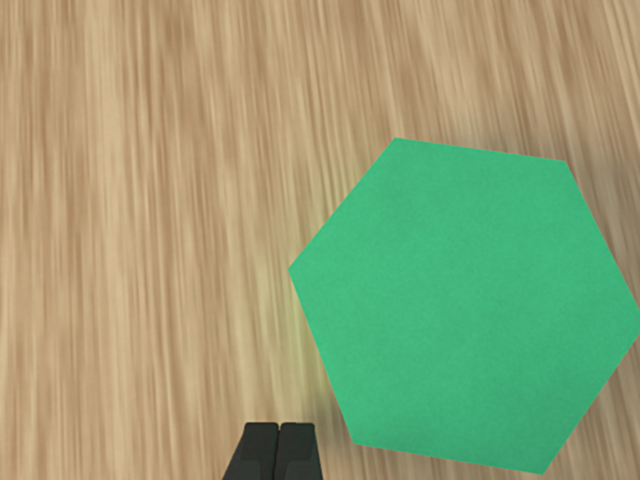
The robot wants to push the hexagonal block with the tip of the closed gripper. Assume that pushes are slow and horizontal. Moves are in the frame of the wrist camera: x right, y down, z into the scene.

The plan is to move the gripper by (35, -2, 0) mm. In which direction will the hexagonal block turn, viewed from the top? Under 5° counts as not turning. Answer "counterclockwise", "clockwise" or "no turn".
counterclockwise

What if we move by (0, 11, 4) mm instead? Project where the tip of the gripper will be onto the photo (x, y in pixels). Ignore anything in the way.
(282, 479)
